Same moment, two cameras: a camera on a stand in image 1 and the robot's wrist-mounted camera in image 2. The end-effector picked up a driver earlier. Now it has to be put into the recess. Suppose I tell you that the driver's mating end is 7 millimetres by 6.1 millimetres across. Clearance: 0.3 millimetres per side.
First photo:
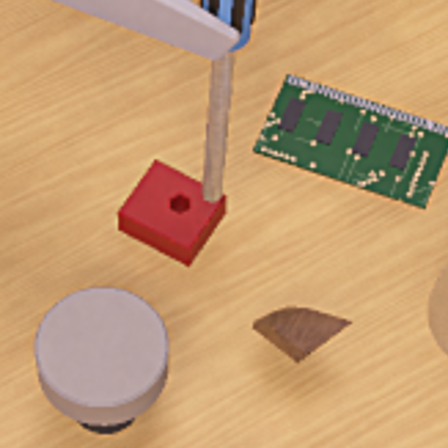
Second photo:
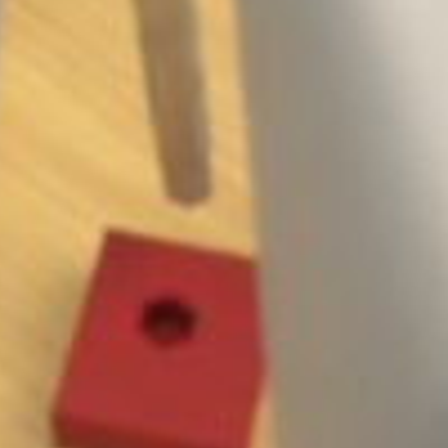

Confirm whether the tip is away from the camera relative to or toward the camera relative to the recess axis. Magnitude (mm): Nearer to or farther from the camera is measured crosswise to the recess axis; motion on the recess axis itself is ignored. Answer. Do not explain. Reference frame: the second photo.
away, 12 mm
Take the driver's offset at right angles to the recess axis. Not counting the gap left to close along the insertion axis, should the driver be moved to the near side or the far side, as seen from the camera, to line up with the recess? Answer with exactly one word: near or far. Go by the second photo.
near
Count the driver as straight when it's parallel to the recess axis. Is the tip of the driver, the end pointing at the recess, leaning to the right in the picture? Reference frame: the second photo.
Yes
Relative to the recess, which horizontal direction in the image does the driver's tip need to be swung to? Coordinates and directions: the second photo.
Left
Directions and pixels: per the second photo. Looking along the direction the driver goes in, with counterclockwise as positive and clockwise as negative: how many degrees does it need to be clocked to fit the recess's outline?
-13°
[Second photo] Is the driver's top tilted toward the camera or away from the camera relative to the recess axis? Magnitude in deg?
toward, 1 degree
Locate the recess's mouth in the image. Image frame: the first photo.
(180, 202)
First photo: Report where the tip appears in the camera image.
(211, 195)
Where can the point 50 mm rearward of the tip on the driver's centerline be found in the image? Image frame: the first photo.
(220, 96)
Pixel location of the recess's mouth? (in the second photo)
(166, 319)
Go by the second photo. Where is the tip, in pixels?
(189, 188)
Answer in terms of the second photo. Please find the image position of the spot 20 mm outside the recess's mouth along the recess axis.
(171, 249)
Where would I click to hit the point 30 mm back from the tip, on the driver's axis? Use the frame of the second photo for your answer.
(172, 55)
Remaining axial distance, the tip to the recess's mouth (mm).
15 mm
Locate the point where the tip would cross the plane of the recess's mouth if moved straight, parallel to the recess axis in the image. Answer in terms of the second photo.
(184, 241)
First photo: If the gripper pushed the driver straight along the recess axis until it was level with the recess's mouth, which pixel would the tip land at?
(210, 217)
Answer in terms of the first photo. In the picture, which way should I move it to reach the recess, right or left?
left
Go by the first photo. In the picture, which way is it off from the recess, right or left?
right
